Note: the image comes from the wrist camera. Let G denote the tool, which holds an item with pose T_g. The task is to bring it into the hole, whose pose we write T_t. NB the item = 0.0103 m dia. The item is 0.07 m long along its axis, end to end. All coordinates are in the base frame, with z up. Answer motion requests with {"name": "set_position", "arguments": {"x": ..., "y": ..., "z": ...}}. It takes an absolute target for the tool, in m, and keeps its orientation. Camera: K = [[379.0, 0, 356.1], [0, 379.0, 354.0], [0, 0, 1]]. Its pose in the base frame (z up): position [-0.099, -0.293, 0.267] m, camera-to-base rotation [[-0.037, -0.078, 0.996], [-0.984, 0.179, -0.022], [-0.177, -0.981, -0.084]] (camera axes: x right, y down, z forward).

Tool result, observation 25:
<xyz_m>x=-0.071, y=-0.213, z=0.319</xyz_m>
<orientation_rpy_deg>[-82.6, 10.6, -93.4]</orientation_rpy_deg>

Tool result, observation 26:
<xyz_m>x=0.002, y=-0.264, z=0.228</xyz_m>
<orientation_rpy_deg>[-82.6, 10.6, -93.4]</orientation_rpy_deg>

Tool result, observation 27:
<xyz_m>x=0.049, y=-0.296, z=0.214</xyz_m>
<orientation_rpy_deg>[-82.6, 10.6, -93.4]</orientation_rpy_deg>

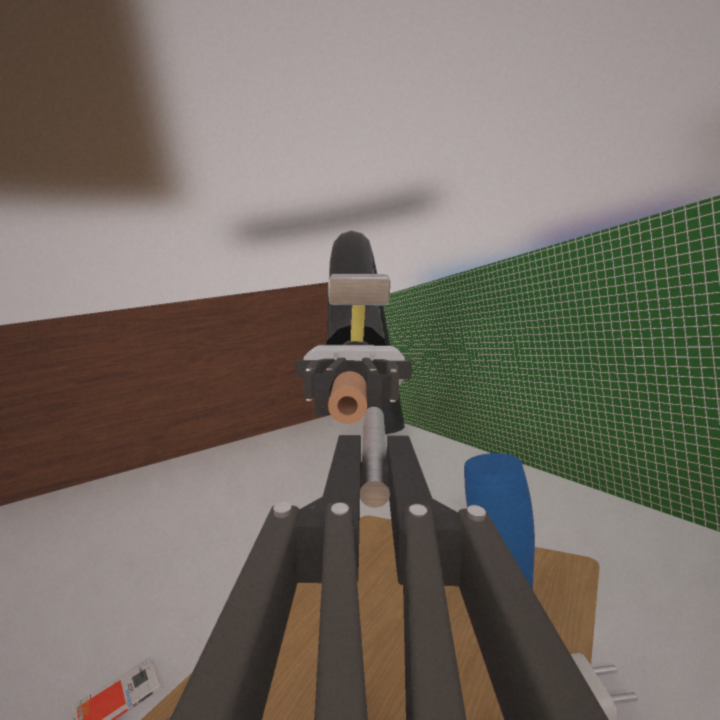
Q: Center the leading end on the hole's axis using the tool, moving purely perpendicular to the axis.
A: {"name": "set_position", "arguments": {"x": 0.050, "y": -0.281, "z": 0.213}}

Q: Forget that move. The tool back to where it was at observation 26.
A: {"name": "set_position", "arguments": {"x": 0.002, "y": -0.264, "z": 0.228}}

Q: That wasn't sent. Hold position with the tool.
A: {"name": "set_position", "arguments": {"x": 0.049, "y": -0.296, "z": 0.214}}
